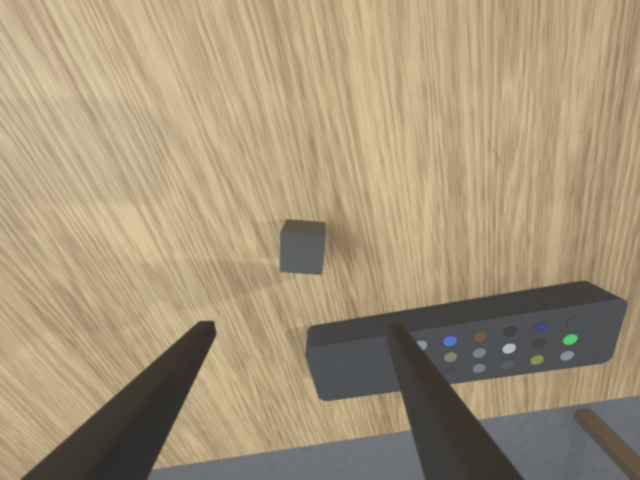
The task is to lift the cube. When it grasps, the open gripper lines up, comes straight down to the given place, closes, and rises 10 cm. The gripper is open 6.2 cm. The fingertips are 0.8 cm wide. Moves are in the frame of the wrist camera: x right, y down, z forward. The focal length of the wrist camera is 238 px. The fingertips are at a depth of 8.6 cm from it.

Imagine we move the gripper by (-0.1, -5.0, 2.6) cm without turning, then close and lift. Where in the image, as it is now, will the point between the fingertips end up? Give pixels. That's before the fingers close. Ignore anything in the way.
(303, 202)

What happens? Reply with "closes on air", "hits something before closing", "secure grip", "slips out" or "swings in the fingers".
closes on air

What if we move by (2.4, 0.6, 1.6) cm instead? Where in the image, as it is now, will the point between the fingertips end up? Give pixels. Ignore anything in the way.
(360, 328)

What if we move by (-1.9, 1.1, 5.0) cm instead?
(273, 315)

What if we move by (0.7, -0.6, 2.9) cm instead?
(320, 294)

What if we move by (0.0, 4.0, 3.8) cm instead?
(306, 377)
